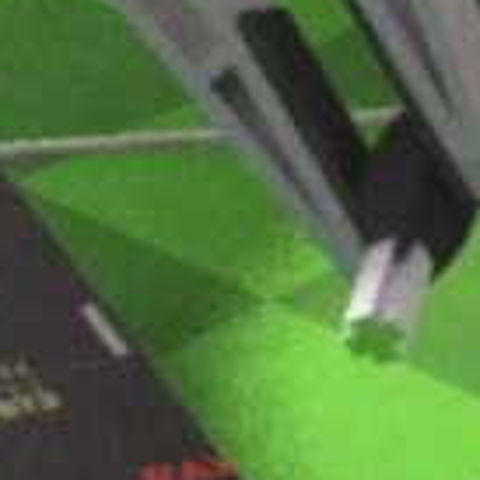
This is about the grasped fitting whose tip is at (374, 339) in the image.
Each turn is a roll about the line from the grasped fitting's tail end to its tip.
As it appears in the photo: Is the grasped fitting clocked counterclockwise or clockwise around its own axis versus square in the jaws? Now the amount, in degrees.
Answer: 16° clockwise
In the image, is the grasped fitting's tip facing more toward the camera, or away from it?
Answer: Toward
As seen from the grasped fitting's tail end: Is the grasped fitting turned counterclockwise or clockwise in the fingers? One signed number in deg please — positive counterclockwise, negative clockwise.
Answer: 16
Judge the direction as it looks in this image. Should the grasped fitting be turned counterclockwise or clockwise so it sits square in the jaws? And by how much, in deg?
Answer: 16° counterclockwise
